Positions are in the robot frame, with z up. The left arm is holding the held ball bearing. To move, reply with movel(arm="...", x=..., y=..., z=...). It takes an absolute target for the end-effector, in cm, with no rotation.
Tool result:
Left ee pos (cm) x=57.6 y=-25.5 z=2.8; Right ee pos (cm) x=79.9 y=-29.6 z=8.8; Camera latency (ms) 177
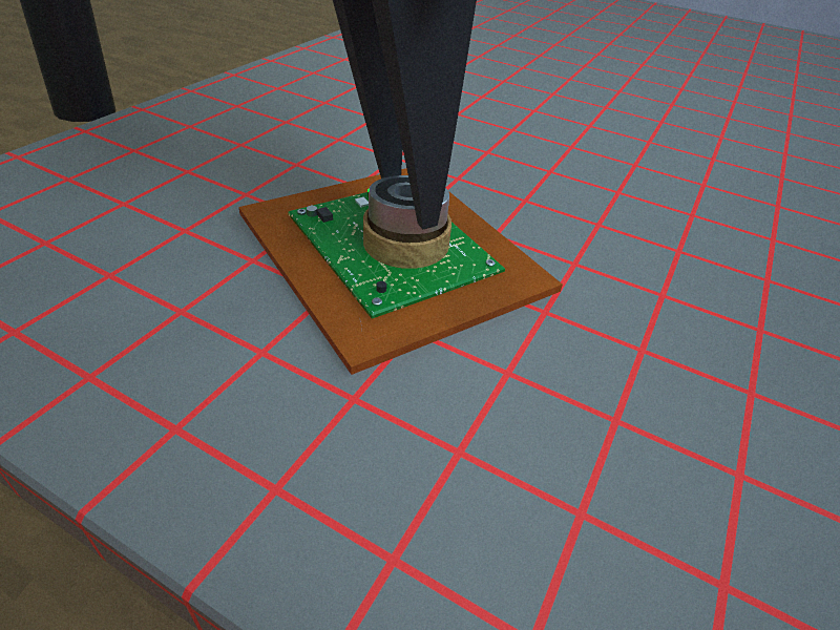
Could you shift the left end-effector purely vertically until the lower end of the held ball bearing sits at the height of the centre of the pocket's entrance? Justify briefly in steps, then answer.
Now at x=57.6 y=-25.5 z=2.8
Move by x=0.0 y=0.0 z=-0.2
x: 57.6 + 0.0 = 57.6
y: -25.5 + 0.0 = -25.5
z: 2.8 - 0.2 = 2.6
=> movel(arm="left", x=57.6, y=-25.5, z=2.6)
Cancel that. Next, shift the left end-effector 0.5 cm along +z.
movel(arm="left", x=57.6, y=-25.5, z=3.3)
